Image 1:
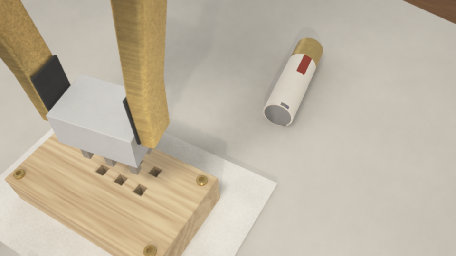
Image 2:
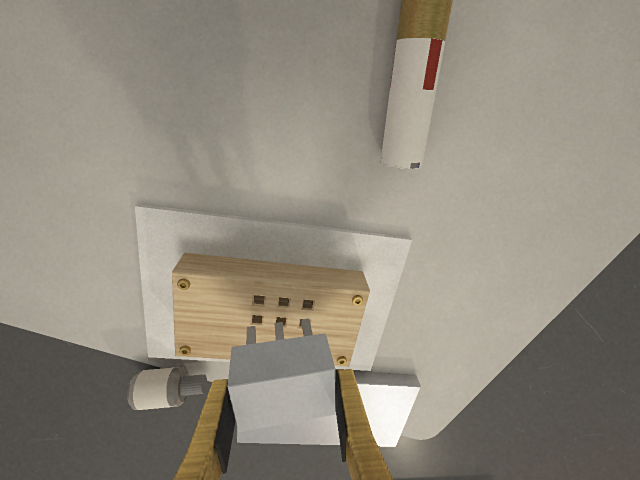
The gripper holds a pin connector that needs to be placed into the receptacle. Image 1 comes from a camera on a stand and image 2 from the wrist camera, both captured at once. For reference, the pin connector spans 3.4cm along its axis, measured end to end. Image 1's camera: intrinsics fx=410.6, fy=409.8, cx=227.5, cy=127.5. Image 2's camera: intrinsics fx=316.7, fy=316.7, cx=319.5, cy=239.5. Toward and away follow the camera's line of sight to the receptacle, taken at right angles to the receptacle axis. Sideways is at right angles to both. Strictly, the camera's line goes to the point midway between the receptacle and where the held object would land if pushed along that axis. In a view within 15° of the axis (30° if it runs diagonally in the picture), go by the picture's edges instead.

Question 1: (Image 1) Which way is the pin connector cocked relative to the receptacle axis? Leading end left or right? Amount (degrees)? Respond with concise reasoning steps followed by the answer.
Leading end at [118, 152]
30 mm back along its center line: [105, 111]
If it were straight, that would be at [100, 108]
The difference has a component of 4.2 px right
At about 2.52 px/mm, that's 4.2 / 2.52 = 1.7 mm
Its rear end leans asin(1.7 / 30) = 3° that way, so its leading end points left
Final answer: 3 degrees left
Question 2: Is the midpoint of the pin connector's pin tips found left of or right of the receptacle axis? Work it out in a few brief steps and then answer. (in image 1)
Leading end at [118, 152], receptacle at [128, 169]
Gap along the axis ≈ 15.2 mm
Pushed straight in, it lands at [126, 171]
Its miss has a component of 2.3 px left
Scale that way ≈ 2.09 px/mm
Offset = 2.3 / 2.09 = 1.1 mm
Final answer: left
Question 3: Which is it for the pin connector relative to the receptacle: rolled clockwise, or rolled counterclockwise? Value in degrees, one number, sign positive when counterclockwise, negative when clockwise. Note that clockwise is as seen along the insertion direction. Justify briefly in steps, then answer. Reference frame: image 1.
Across its leading end, its midline runs from [92, 144] to [145, 161]
Matched to the receptacle, that would run from [95, 140] to [142, 165]
So it's rolled about 11° counterclockwise
Final answer: 11
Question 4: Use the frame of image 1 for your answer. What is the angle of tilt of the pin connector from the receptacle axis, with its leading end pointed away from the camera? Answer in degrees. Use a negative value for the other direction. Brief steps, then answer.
If it were straight, the pin connector would be seen about 41° from end-on
It's seen about 36° from end-on
Its rear end leans 41 - 36 = 5° closer to the camera, so its leading end points farther from the camera
Final answer: 5
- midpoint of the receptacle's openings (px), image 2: [282, 312]
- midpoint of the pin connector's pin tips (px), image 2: [280, 335]
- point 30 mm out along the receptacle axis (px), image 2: [279, 359]
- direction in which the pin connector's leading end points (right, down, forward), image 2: [-0.17, -0.44, 0.88]
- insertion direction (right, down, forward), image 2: [-0.07, -0.44, 0.90]
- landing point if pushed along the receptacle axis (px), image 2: [281, 314]
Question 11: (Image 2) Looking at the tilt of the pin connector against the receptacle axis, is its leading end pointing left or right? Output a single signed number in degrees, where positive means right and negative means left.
-6
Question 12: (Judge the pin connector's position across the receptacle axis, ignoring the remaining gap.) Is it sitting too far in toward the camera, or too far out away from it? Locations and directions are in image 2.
Too far out away from it
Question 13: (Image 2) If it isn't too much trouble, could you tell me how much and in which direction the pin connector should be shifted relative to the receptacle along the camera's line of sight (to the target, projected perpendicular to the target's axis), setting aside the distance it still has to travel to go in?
1.0 mm toward the camera
